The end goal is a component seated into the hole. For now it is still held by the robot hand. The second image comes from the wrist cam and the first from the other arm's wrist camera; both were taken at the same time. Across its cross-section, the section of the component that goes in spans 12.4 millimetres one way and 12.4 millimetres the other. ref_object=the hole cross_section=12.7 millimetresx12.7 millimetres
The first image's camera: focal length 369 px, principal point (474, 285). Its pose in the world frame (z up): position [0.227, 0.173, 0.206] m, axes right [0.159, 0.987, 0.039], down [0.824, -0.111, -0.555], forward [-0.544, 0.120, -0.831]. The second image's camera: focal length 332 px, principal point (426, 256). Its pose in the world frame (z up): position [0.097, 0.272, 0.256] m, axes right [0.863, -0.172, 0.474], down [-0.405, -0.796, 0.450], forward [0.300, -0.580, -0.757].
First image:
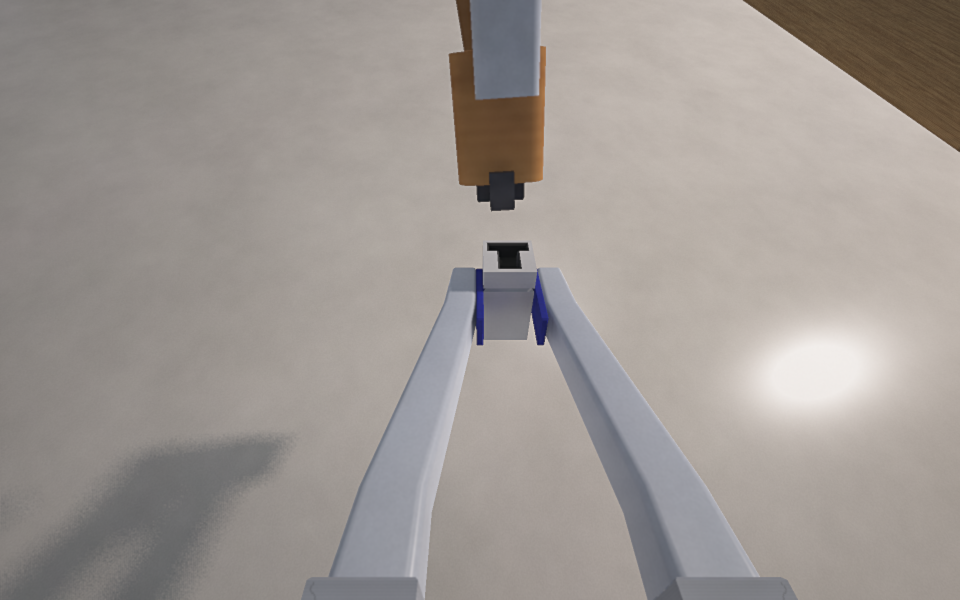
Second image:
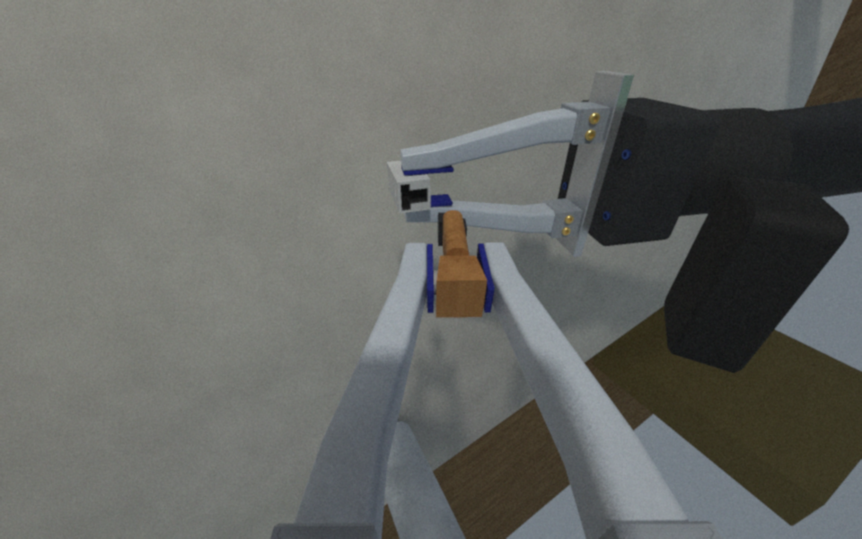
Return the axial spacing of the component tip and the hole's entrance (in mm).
25.5 mm
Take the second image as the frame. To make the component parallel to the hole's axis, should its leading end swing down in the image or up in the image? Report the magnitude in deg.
Down, 4°
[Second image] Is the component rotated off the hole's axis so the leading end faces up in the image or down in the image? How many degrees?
Up, 4°
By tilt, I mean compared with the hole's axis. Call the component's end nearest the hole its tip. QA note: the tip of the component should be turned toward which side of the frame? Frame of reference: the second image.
Left
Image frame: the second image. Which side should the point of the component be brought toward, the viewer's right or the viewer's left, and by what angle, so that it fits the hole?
The viewer's left, 15°
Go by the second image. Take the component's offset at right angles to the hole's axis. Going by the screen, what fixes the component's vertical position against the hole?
Bring it higher
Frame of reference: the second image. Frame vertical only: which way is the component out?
Toward the bottom
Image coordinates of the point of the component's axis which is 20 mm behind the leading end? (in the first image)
(498, 119)
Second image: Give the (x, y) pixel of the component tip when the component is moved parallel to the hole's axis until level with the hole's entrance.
(435, 201)
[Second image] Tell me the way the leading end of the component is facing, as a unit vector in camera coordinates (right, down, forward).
[0.00, -0.60, 0.80]
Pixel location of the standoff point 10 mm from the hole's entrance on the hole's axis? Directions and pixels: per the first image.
(510, 229)
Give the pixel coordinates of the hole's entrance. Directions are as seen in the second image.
(414, 196)
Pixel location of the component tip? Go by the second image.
(451, 223)
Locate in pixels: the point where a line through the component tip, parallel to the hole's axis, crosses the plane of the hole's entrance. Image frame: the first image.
(497, 278)
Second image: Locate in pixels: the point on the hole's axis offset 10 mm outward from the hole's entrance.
(419, 204)
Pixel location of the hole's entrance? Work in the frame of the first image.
(508, 255)
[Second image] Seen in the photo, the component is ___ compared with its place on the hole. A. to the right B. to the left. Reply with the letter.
A
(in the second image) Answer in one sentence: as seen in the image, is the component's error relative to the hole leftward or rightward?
Its error is rightward.
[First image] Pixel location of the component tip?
(501, 203)
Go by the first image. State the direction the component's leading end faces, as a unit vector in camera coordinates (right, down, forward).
[0.06, 0.88, 0.47]
